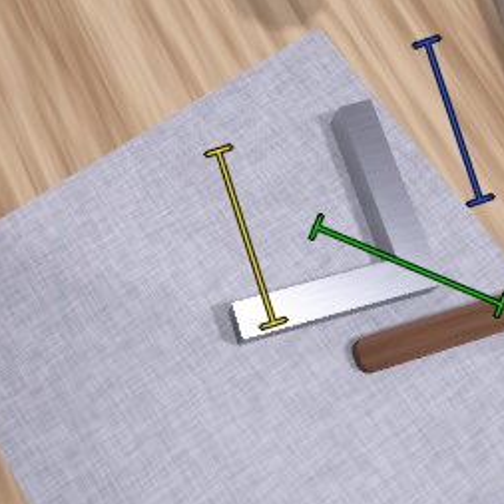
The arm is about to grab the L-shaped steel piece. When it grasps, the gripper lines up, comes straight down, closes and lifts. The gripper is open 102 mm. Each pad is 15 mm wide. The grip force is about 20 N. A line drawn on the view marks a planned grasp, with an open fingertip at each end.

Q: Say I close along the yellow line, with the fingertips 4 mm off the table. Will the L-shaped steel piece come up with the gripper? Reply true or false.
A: false
